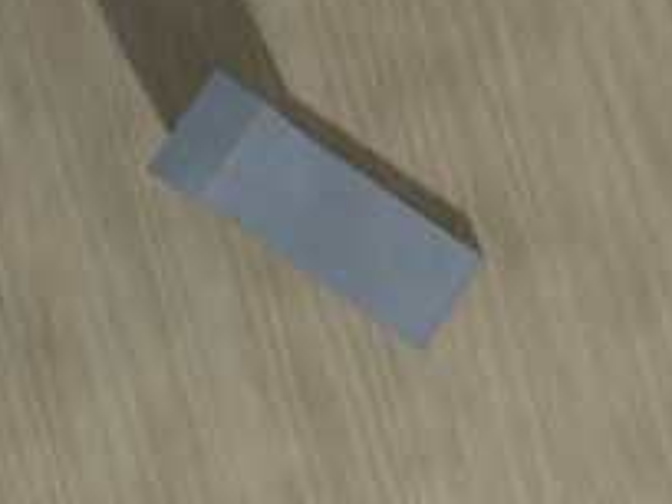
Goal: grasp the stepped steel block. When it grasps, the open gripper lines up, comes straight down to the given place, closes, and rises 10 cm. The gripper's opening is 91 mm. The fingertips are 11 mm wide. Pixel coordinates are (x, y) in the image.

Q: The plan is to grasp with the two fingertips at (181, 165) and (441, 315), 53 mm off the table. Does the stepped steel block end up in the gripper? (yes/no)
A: no
